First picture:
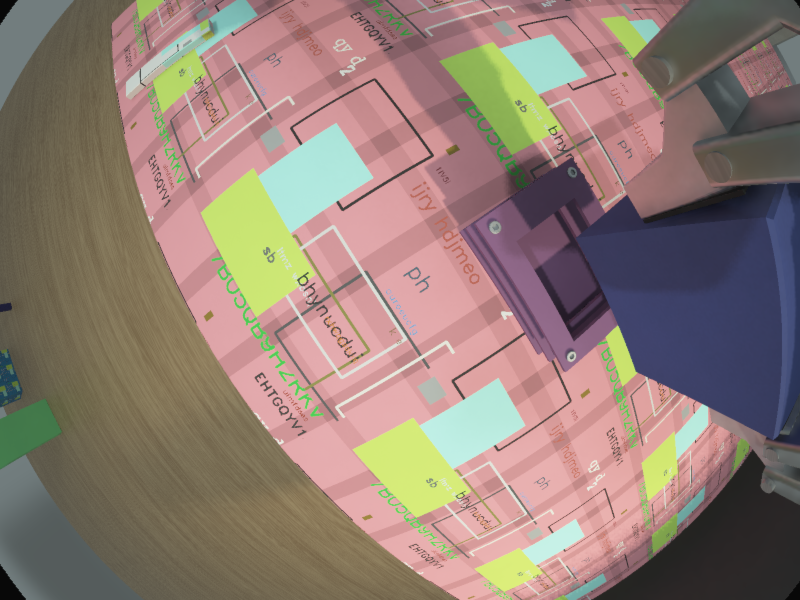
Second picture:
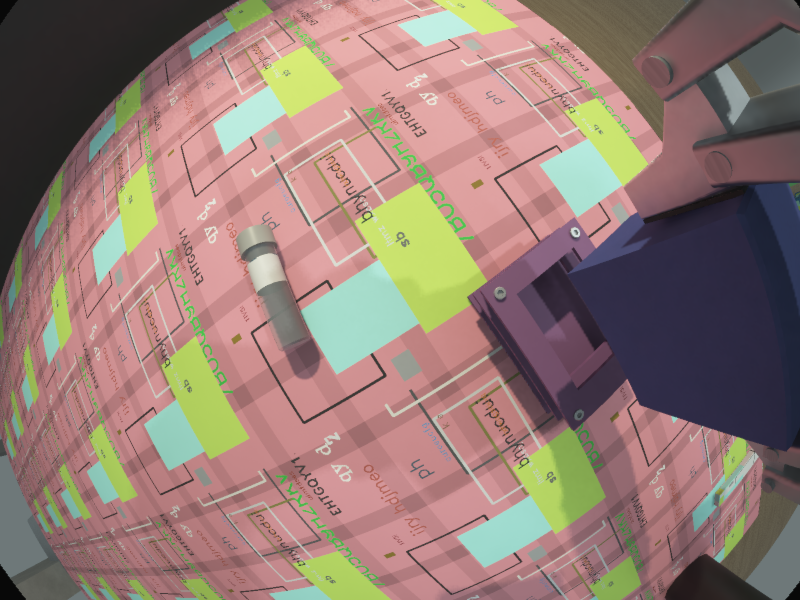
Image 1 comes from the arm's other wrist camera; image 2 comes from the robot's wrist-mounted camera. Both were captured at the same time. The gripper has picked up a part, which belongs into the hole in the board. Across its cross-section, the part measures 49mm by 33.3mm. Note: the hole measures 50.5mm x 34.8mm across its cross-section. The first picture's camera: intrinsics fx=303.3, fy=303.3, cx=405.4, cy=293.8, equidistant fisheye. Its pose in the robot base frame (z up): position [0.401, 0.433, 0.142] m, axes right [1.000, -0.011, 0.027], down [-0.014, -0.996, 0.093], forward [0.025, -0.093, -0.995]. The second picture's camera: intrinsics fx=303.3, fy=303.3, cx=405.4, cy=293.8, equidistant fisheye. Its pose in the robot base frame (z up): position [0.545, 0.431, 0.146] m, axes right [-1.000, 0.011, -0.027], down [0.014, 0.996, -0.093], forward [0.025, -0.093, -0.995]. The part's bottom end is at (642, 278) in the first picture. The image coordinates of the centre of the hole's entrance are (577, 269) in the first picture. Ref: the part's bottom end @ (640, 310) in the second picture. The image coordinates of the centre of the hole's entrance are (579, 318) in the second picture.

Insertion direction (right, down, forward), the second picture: [0.03, 0.09, 1.00]
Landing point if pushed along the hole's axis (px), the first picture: (577, 273)
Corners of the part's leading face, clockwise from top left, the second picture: (569, 275), (628, 220), (689, 336), (638, 400)
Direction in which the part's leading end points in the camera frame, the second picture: [0.03, 0.09, 1.00]
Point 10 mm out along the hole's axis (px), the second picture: (591, 318)
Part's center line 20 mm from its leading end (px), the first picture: (690, 282)
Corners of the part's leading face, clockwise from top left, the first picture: (577, 239), (637, 187), (685, 308), (635, 367)
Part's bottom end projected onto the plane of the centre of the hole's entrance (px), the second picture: (578, 314)
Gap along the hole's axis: 3.97 cm
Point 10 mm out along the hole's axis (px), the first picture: (590, 270)
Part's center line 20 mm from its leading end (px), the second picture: (686, 306)
